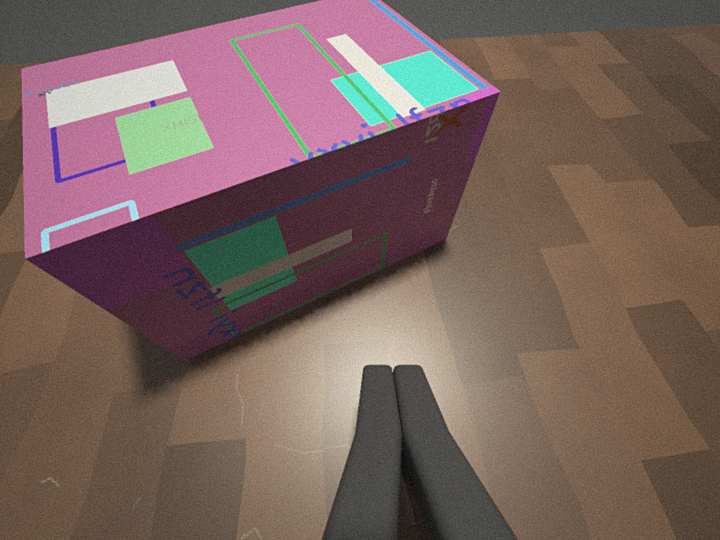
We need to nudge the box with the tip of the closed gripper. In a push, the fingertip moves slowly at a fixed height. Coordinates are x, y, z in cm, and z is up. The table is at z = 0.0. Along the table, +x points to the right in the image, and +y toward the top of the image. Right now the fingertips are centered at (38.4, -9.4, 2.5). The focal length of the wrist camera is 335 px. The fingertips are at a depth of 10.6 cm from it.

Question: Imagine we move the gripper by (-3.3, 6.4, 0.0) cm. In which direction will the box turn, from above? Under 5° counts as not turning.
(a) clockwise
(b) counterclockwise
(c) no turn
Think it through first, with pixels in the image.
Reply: The push goes from (392, 386) to (304, 228).
In the image, it goes mostly up.
The center of mass is at (277, 171). Projected to the push's height, it's at (283, 193).
The push's line passes through the center of mass.
Pushing up, through the center of mass, slides it with almost no turn.
Answer: c

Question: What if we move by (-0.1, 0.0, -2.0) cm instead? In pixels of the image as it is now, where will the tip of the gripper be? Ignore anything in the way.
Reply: (385, 398)

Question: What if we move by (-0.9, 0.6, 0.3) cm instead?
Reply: (362, 365)

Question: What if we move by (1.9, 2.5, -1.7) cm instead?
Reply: (432, 331)
